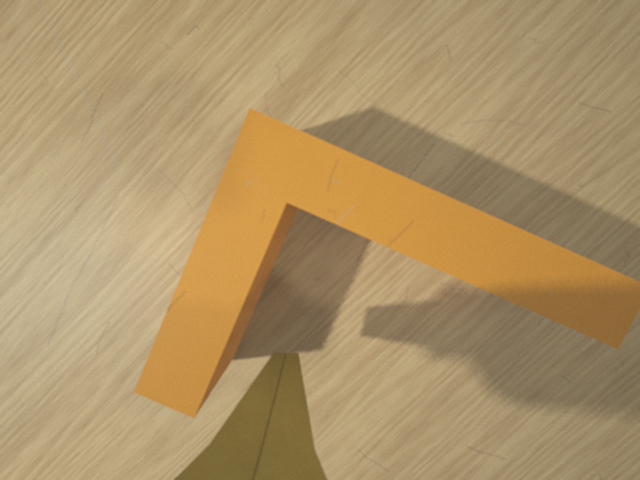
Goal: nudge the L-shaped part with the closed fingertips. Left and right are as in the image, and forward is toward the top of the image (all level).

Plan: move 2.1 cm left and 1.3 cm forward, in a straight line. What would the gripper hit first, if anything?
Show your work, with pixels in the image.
Path of the gripper's tip: (286, 366) to (211, 320)
Height above the table: 2.7 cm to 2.7 cm
After 1.3 cm, a finger hits the L-shaped part at (226, 336).
Answer: The L-shaped part
